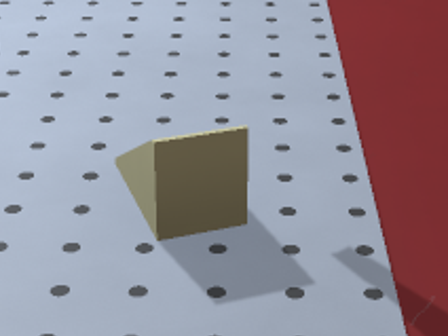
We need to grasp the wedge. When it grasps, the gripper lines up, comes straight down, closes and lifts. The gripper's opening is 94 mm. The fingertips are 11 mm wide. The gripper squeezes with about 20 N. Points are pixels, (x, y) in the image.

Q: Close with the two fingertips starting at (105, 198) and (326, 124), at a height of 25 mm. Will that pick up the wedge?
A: Yes.
